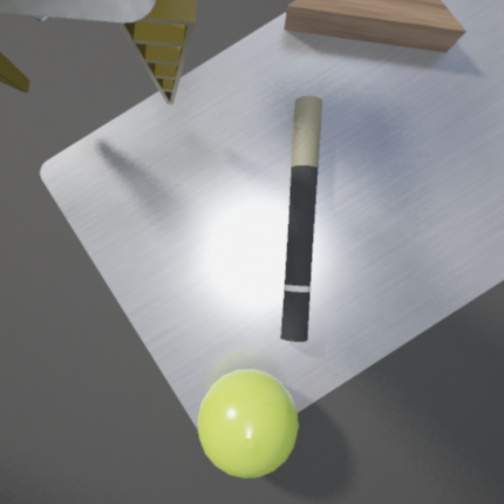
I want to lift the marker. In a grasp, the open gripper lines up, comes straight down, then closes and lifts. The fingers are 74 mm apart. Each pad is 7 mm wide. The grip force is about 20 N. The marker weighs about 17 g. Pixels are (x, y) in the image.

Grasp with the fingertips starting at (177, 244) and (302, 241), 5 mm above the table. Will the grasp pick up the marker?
No.
